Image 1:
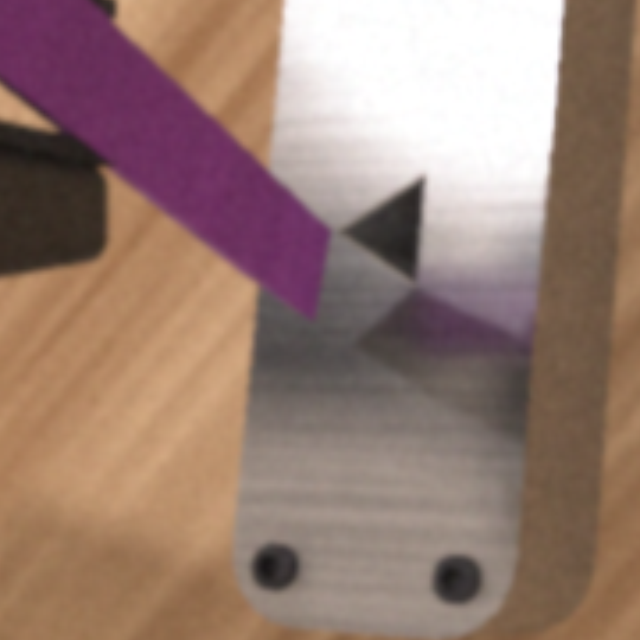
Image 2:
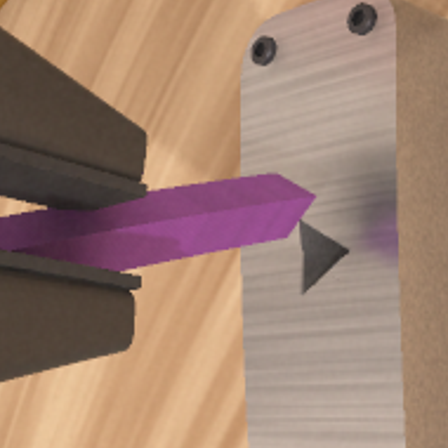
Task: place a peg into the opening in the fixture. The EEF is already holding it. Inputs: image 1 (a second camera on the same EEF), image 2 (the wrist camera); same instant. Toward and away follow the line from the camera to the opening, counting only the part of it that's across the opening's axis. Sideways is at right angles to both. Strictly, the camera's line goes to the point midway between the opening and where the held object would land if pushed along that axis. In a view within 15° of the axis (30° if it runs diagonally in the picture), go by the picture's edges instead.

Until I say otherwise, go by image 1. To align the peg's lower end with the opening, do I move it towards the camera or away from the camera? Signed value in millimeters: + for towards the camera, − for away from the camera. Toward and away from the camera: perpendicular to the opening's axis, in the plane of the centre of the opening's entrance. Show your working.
Image 1: tip at [299, 278], opening at [392, 230]
Image 2: tip at [296, 201], opening at [316, 255]
Let g be the gap along the axis, d the offset away from image 1's camera, and s the offset downward in image 1
s ≈ 7.2 mm
In image 1 it looks 5.7 mm out along the axis: 0.59 g + 0.8 d - 0.04 s = 5.7
In image 2 it looks 3.4 mm out along the axis: 0.69 g - 0.71 d - 0.12 s = 3.4
Solving: g = 7.9 mm, d = 1.7 mm
Answer: 1.7

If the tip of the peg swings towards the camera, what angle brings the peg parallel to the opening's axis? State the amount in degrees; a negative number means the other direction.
5

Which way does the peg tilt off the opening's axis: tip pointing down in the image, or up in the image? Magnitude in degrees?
down, 13°
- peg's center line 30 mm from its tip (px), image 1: [92, 105]
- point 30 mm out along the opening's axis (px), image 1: [159, 128]
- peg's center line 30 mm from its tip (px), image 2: [91, 237]
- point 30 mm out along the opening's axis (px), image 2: [143, 244]
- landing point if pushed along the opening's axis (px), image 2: [336, 207]
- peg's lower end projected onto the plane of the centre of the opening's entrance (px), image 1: [351, 295]
